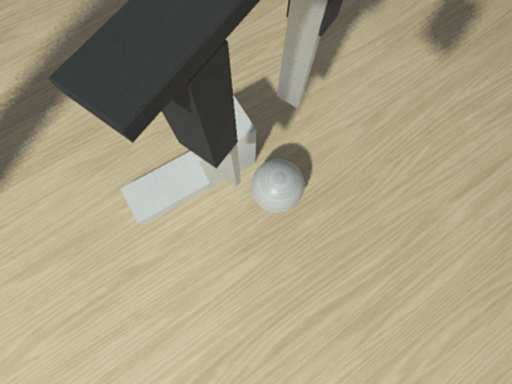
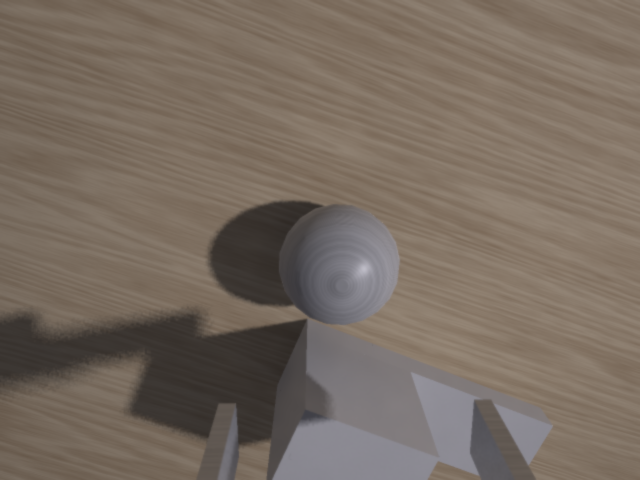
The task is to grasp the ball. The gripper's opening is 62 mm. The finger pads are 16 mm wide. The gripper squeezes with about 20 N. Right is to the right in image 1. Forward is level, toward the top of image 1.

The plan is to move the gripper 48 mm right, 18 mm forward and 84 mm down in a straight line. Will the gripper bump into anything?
Yes
